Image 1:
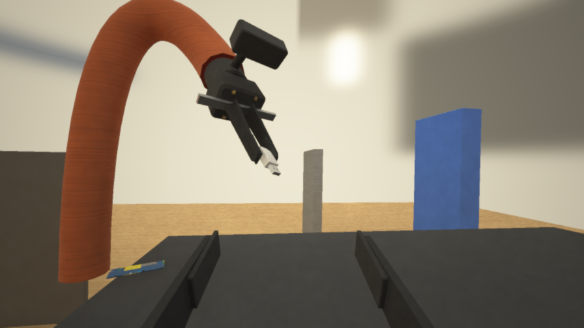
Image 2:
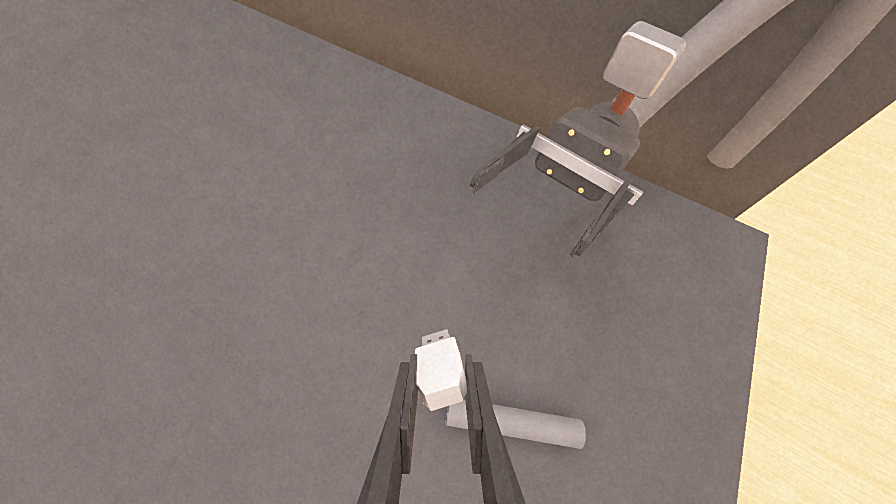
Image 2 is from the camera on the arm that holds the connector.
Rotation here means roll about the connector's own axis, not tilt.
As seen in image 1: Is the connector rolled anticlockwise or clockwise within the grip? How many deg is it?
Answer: Clockwise, 16 degrees
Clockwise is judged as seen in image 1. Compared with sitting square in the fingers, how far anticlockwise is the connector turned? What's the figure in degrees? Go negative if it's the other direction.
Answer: -16
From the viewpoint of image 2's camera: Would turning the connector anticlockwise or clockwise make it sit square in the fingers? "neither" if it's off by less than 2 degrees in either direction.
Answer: Clockwise
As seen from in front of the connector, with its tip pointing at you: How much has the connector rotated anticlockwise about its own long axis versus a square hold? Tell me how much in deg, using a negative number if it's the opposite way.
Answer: -16
